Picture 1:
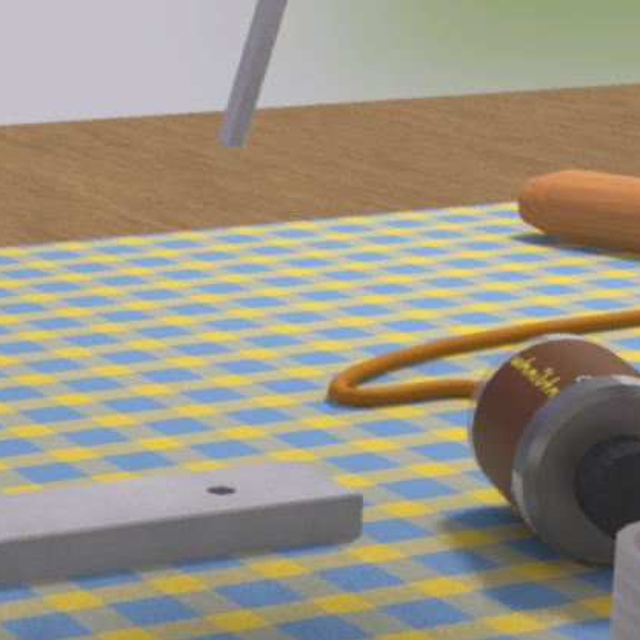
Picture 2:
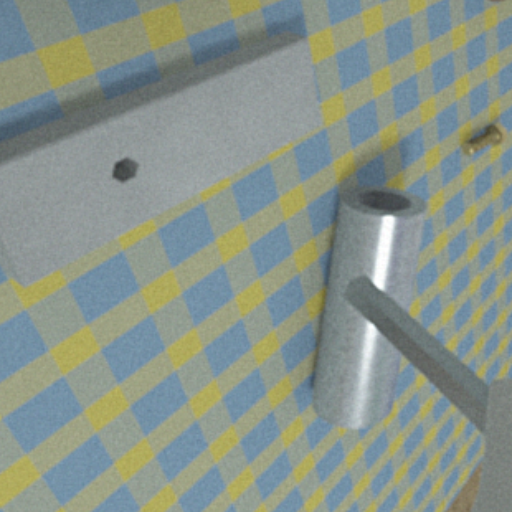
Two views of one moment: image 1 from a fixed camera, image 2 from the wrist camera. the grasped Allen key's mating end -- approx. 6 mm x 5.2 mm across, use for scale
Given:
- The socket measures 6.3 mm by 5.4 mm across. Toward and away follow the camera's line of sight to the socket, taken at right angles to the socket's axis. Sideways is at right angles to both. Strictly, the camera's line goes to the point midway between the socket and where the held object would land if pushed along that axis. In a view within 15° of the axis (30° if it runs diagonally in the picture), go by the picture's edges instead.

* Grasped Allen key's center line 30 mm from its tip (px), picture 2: (461, 386)
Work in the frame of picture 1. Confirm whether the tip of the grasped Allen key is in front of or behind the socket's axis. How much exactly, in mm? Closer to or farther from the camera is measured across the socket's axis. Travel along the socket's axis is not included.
Behind, 0.1 mm
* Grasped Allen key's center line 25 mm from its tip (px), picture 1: (266, 21)
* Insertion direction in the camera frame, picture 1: [0.00, 0.96, 0.27]
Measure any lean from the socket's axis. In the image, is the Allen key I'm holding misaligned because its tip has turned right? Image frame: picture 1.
No
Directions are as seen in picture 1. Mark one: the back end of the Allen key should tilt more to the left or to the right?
left
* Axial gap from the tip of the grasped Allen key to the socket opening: 70.7 mm
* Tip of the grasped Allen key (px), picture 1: (229, 146)
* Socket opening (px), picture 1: (221, 490)
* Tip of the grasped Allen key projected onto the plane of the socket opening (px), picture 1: (220, 490)
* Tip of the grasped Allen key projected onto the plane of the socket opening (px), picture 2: (126, 170)
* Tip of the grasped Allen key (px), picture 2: (357, 288)
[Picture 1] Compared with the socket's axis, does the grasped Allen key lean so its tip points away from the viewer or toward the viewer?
Toward
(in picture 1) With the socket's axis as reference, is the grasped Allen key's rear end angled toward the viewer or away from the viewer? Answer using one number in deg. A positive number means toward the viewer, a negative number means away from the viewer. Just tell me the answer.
-5
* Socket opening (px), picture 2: (126, 170)
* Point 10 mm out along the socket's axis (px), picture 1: (222, 443)
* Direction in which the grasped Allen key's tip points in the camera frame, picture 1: [-0.26, 0.94, 0.21]
